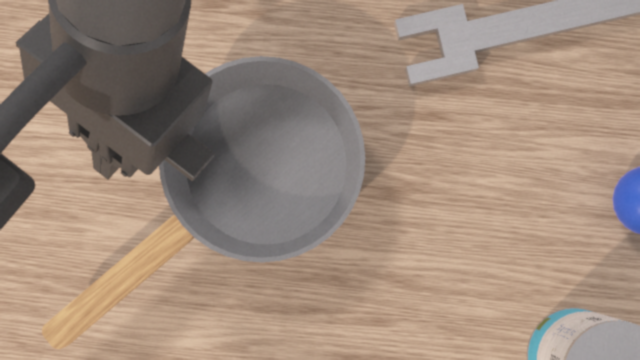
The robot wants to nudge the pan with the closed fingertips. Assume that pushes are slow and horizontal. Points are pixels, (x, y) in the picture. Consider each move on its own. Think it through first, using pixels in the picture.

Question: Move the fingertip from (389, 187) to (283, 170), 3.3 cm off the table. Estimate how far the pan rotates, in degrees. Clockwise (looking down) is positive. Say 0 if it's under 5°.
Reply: Center of mass: (256, 169)
Looking along the push, its line passes 0.2 cm right of the center of mass.
That leaves almost no lever to turn it.
Answer: 0

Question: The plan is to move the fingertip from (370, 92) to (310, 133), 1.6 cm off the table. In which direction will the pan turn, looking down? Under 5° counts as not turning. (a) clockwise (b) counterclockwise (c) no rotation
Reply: Center of mass: (256, 169)
The line of the push goes through the center of mass.
That leaves almost no lever to turn it.
Answer: c

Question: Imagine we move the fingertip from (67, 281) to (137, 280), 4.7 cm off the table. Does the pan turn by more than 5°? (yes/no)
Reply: Center of mass: (256, 169)
Looking along the push, its line passes 8.3 cm right of the center of mass.
Pushing on the right turns it counterclockwise.
Answer: yes

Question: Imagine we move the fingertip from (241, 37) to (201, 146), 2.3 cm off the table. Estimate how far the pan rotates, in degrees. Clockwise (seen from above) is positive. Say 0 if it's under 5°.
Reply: Center of mass: (256, 169)
Looking along the push, its line passes 4.5 cm right of the center of mass.
Pushing on the right turns it counterclockwise.
Answer: -23
